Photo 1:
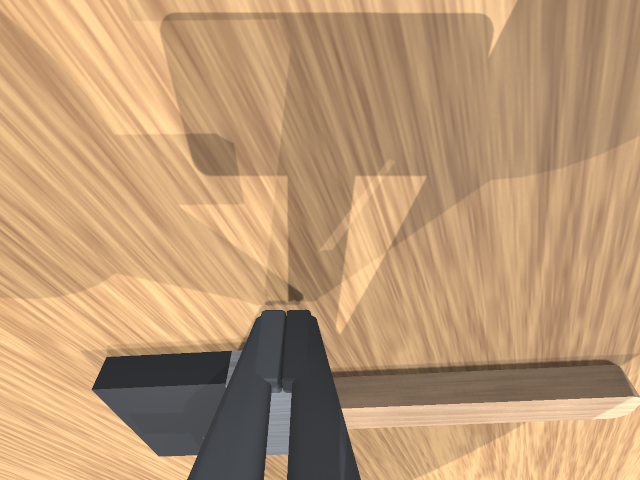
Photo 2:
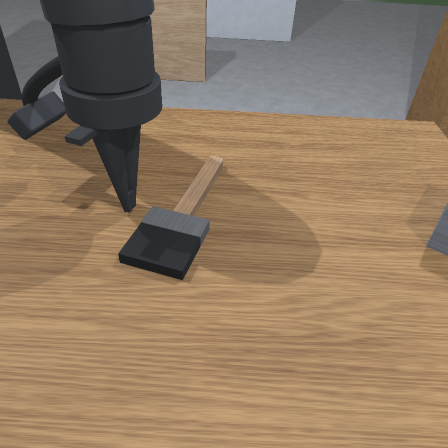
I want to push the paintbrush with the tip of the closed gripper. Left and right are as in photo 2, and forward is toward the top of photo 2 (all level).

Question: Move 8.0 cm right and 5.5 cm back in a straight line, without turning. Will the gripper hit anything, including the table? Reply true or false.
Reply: true
